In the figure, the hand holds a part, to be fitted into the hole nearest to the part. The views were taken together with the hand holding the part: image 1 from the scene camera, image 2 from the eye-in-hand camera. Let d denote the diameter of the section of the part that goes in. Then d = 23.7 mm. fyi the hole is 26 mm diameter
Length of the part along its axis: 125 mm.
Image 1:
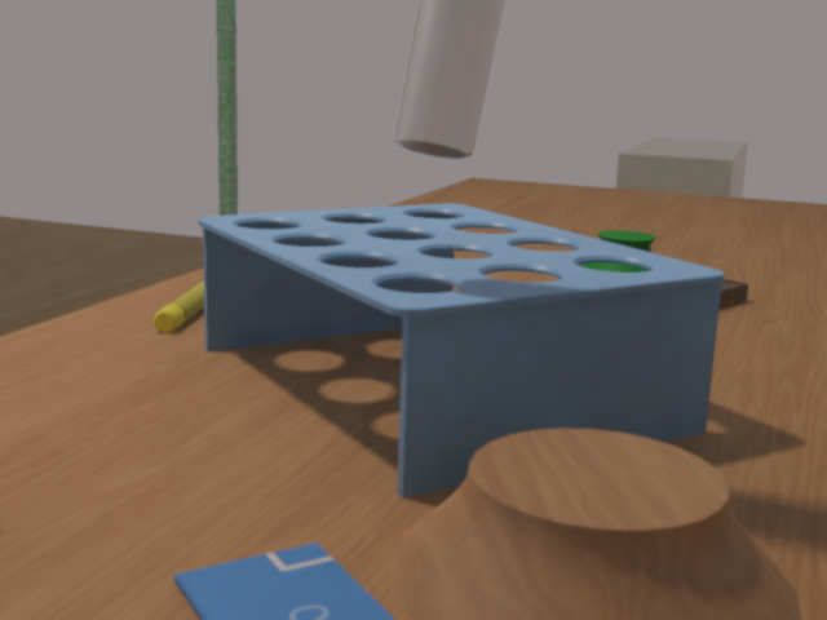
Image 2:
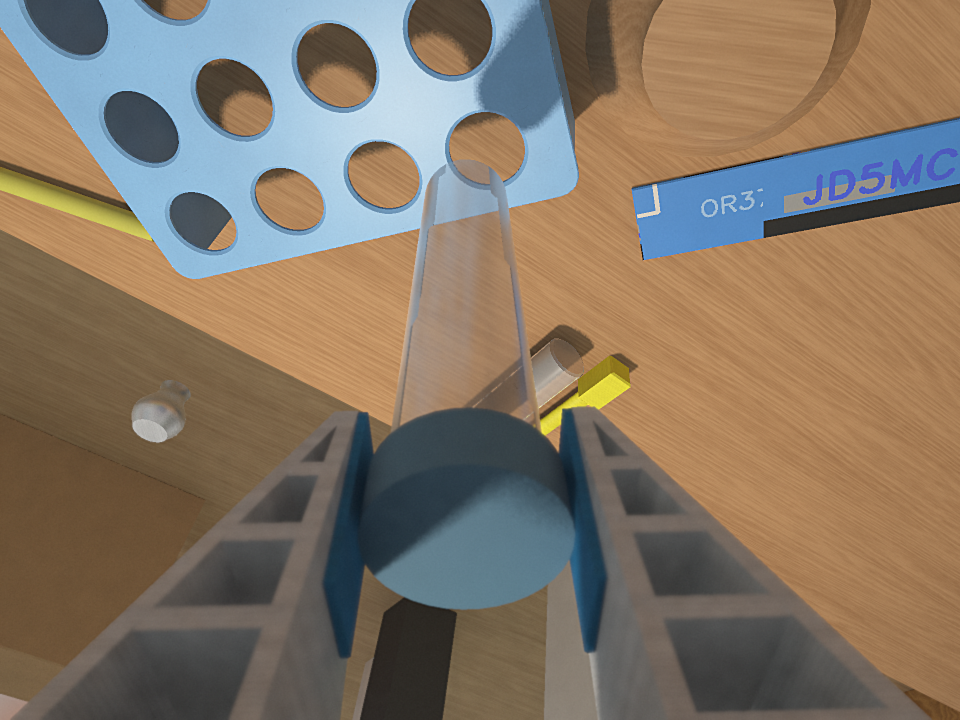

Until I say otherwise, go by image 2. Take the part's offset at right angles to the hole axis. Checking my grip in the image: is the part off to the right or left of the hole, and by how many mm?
Left, 2.8 mm

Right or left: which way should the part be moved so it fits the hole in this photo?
right

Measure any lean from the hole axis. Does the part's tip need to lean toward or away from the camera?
It needs to lean toward the camera.

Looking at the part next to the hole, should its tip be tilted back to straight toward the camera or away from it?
Its tip should be tilted back toward the camera.

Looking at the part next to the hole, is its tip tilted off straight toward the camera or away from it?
Its tip is tilted off away from the camera.

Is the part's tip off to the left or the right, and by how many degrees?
The left, 5°

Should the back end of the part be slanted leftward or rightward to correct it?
It should be slanted leftward.

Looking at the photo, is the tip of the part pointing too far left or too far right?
It's pointing too far left.

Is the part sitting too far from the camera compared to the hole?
No

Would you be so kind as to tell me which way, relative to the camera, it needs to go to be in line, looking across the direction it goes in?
Away from the camera
